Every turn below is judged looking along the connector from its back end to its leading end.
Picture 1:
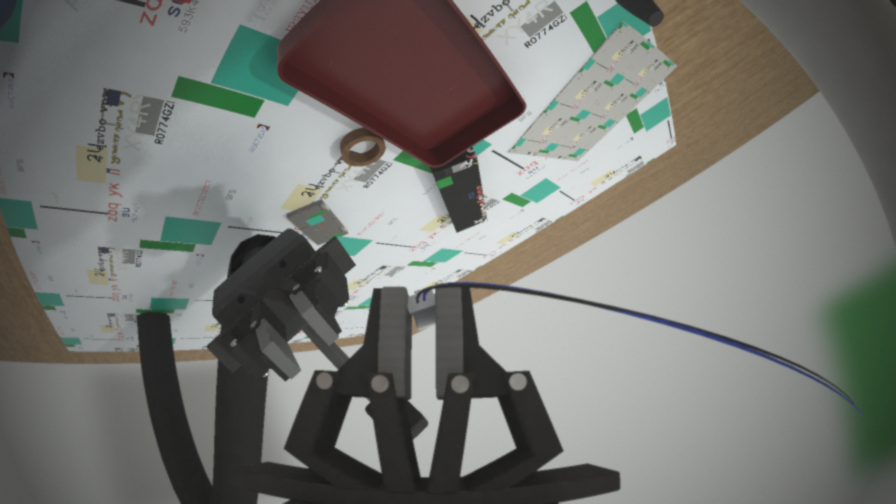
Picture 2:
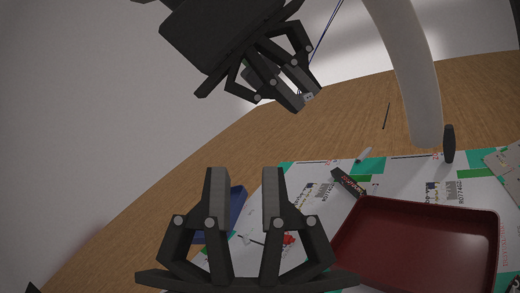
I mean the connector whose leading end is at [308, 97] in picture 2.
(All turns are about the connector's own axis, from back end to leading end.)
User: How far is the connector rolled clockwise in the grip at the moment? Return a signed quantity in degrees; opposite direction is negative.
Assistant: -19
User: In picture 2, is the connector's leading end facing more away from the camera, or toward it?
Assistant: toward
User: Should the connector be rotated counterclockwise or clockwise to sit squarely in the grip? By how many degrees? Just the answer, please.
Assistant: clockwise, 19°
